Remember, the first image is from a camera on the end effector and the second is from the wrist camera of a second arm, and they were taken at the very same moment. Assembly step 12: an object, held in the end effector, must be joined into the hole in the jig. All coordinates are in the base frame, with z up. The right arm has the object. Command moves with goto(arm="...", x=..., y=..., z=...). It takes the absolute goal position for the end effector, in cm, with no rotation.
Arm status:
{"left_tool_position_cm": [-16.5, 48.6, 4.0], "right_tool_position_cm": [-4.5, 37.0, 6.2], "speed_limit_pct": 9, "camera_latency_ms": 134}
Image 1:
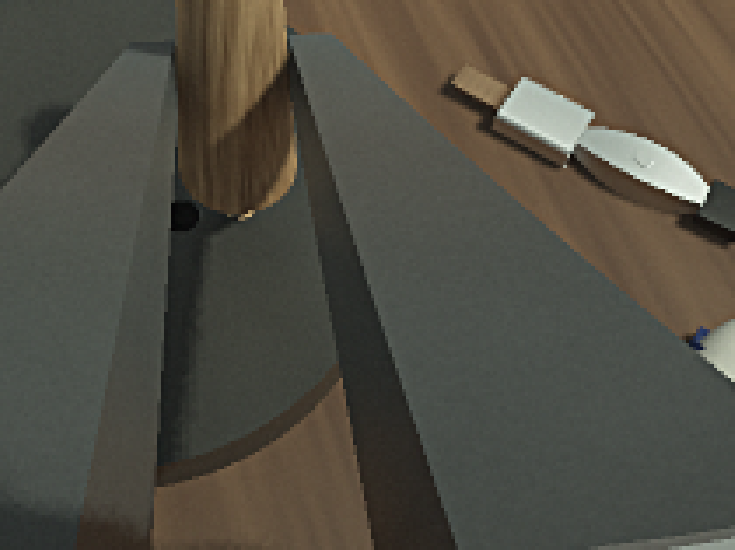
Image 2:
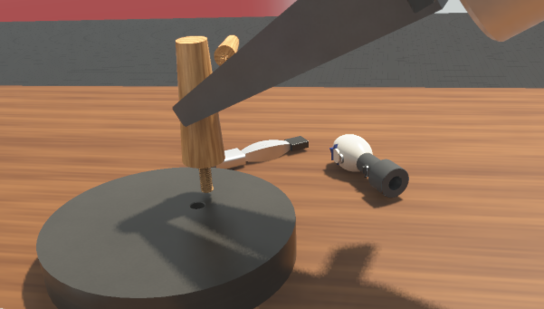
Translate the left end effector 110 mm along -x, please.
goto(arm="left", x=-27.5, y=48.6, z=4.0)
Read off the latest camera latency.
134 ms
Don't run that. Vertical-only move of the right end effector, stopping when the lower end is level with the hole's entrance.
goto(arm="right", x=-4.5, y=37.0, z=6.0)
